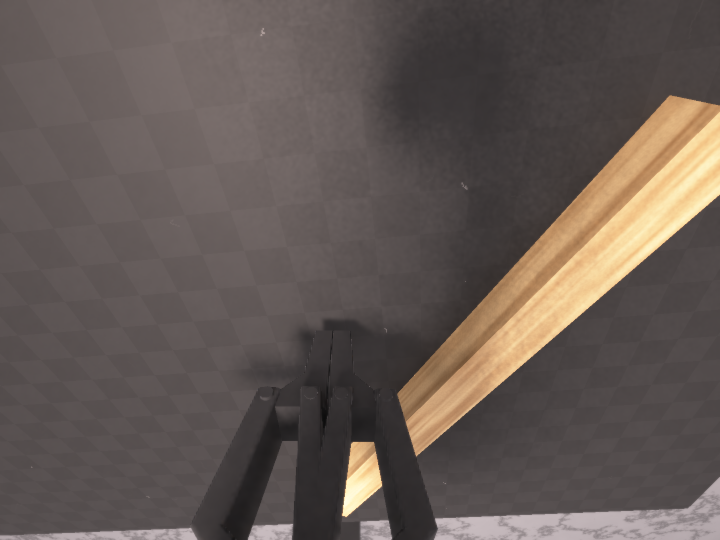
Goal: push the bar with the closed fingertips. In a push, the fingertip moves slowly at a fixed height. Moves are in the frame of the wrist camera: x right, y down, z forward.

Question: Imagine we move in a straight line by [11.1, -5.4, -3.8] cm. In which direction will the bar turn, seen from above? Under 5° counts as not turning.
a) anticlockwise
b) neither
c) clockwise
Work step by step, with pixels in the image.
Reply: The push goes from [333, 348] to [662, 209].
In the image, it goes mostly right.
The center of mass is at [446, 386].
The push's line passes above the center of mass.
Pushing right, above the center of mass, turns it clockwise.
Answer: c

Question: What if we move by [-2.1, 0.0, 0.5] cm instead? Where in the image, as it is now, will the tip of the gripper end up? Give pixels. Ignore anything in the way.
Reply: [288, 345]

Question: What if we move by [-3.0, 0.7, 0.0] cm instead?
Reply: [265, 363]

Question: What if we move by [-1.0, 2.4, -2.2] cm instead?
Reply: [302, 425]

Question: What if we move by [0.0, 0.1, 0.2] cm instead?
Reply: [334, 350]

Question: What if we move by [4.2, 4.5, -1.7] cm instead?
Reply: [438, 474]
